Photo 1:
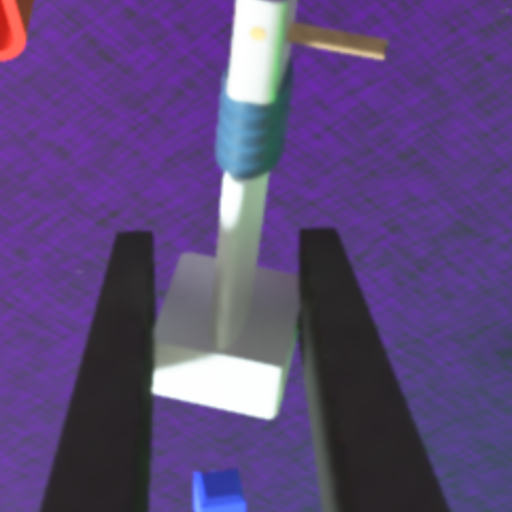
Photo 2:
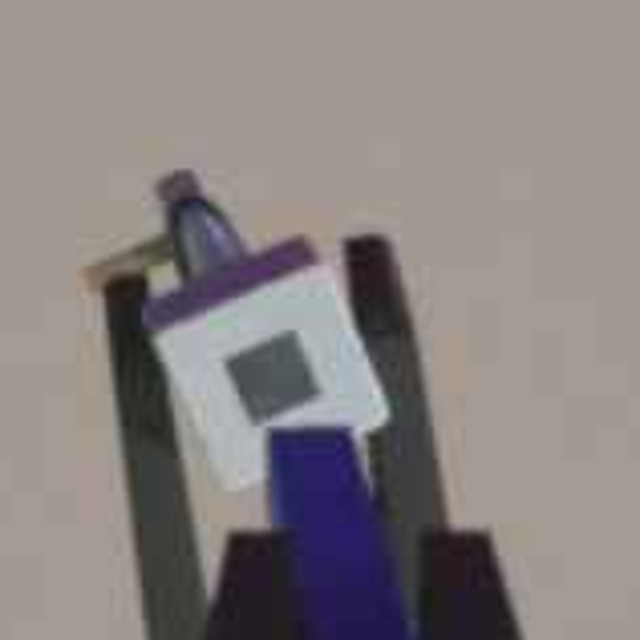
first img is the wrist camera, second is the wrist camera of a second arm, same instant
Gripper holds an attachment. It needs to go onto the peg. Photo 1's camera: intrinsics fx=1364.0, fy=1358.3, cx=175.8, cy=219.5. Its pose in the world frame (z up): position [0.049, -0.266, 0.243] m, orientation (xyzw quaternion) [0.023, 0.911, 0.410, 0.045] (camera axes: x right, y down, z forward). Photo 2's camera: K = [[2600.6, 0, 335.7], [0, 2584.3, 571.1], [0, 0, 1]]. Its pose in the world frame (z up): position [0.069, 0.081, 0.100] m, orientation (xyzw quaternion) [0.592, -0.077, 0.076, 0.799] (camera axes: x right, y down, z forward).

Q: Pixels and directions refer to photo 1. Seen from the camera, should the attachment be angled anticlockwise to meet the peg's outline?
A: Yes
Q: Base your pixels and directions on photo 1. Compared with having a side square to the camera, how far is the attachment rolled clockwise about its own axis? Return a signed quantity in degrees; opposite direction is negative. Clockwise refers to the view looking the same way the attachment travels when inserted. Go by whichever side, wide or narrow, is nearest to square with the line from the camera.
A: 7
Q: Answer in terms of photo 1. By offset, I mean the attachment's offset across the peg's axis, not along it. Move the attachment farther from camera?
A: Yes
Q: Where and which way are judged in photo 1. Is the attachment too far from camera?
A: No
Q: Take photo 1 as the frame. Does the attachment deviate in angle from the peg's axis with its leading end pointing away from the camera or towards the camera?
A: away
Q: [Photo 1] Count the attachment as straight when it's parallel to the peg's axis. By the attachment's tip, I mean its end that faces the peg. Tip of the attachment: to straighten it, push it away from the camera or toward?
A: Toward
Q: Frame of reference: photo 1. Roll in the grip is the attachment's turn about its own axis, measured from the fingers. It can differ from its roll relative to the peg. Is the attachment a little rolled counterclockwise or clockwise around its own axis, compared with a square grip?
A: clockwise
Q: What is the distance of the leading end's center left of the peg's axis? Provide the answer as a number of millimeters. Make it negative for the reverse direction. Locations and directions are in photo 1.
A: -1
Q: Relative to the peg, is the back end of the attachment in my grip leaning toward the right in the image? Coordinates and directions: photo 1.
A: Yes
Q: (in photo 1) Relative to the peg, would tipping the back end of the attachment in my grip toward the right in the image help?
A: No
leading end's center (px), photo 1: [225, 359]
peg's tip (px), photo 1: [219, 483]
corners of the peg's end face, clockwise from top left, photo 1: [200, 473], [232, 469], [238, 494], [205, 498]
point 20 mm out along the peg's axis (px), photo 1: [218, 383]
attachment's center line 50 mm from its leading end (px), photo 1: [265, 16]
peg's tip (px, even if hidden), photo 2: [306, 460]
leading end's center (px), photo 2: [272, 378]
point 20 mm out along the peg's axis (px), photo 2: [283, 363]
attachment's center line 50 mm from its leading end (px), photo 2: [195, 231]
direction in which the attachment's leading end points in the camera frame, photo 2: [0.18, 0.37, -0.91]
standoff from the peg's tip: 29 mm
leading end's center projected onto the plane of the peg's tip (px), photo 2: [304, 520]
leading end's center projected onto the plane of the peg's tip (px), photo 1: [226, 510]
